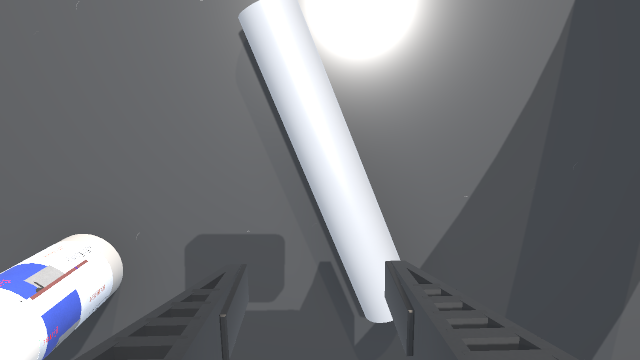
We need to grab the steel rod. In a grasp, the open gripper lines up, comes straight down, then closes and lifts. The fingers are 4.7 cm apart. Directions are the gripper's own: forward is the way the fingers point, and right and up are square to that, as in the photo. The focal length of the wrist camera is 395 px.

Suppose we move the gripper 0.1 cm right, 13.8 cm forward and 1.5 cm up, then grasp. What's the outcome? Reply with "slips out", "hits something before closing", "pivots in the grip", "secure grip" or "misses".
hits something before closing

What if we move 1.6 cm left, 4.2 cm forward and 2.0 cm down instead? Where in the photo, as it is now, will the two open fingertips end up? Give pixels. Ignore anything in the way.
(231, 282) and (333, 280)

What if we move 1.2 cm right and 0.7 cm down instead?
(283, 299) and (418, 296)

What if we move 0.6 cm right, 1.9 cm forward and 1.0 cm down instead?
(272, 283) and (390, 281)
